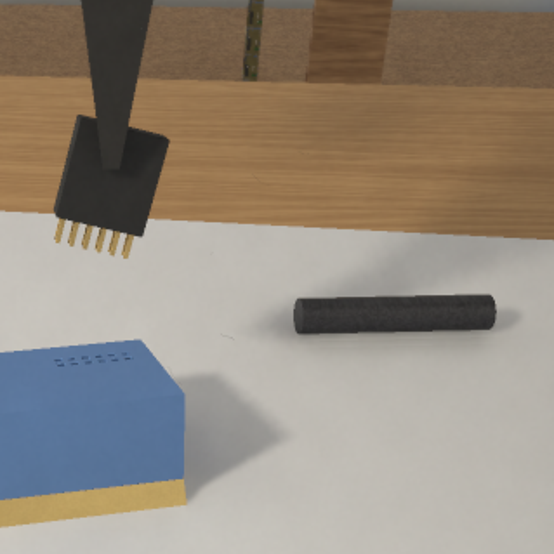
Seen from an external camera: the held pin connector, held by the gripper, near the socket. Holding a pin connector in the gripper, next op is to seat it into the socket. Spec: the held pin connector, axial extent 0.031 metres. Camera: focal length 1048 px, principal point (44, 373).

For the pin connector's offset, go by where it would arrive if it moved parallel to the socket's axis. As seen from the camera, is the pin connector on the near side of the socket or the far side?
far
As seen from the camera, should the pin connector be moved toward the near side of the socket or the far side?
near
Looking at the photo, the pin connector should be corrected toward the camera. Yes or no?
Yes
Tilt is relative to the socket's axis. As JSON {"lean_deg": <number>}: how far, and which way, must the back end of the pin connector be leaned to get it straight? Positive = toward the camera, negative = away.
{"lean_deg": 3}
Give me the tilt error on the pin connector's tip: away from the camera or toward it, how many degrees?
Toward the camera, 3°
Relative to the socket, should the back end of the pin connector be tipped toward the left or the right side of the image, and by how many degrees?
Toward the left side, 16 degrees
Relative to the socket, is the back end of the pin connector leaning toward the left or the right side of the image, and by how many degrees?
Toward the right side, 16 degrees
